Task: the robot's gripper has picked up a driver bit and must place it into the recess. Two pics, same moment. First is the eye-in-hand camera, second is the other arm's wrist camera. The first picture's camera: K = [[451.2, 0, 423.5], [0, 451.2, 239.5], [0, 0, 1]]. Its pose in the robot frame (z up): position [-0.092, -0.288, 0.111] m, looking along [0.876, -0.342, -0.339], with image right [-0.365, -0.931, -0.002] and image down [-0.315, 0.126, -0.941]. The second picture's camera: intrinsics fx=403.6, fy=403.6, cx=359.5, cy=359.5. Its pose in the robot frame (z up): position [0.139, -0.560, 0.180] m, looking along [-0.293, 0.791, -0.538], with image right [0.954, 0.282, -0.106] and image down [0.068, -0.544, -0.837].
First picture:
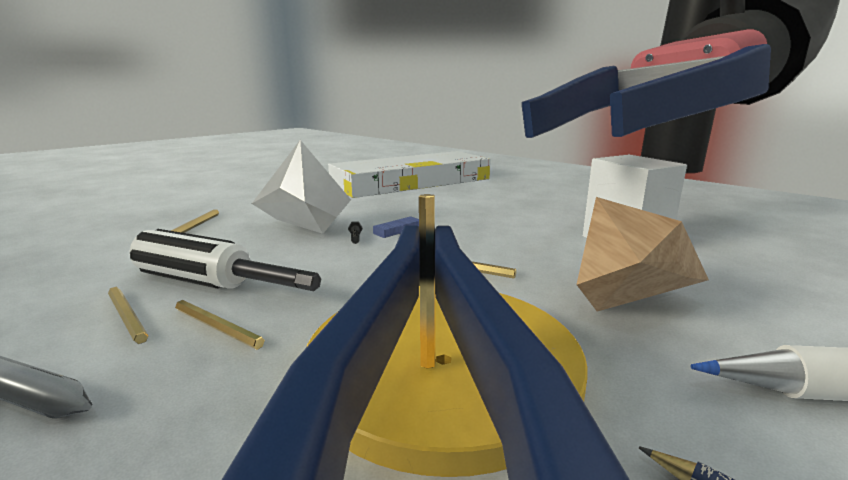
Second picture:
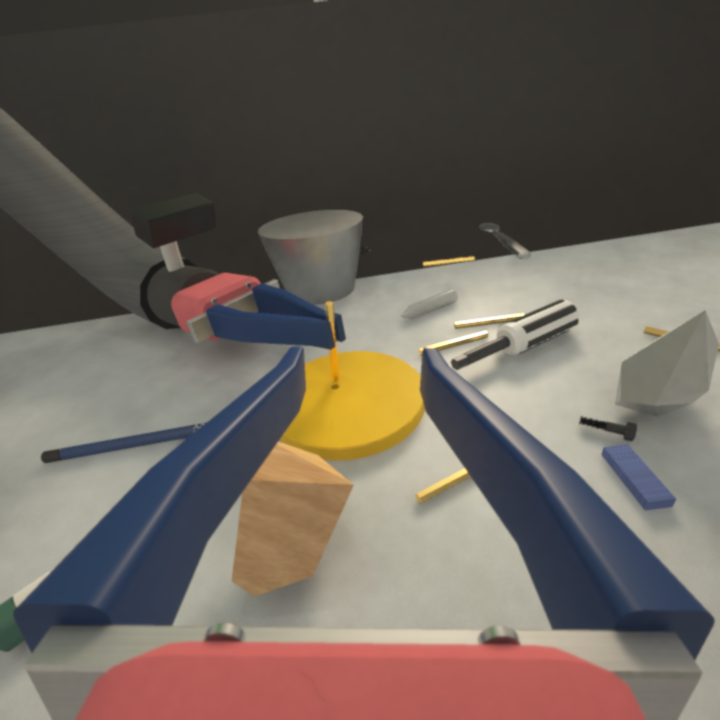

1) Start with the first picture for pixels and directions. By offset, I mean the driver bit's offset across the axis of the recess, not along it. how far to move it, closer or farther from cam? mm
farther, 4.9 mm

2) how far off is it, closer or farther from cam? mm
closer, 4.9 mm

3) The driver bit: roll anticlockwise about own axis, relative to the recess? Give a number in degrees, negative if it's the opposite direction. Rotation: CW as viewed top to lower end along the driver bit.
0.8

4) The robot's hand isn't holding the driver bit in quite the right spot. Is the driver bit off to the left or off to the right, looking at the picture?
It's off to the left.

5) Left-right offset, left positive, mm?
5.7 mm

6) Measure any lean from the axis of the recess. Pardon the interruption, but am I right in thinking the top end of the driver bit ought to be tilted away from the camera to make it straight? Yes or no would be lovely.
No

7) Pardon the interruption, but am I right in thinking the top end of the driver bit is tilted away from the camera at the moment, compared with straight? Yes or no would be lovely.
Yes
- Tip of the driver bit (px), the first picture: (428, 364)
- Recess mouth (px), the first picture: (443, 359)
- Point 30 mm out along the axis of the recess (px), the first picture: (444, 287)
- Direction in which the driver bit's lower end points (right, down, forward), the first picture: [0.01, 0.97, 0.25]
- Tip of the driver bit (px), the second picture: (335, 379)
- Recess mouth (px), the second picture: (335, 386)
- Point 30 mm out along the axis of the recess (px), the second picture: (329, 351)
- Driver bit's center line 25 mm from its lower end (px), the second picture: (333, 351)
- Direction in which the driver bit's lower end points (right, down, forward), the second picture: [0.03, 0.81, 0.58]
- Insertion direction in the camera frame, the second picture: [0.11, 0.84, 0.54]
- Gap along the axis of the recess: 1.0 mm
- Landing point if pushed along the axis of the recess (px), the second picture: (335, 380)
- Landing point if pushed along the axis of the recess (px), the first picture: (428, 367)

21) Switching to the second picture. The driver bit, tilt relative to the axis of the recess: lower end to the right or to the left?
Left

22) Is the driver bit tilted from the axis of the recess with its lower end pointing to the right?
No
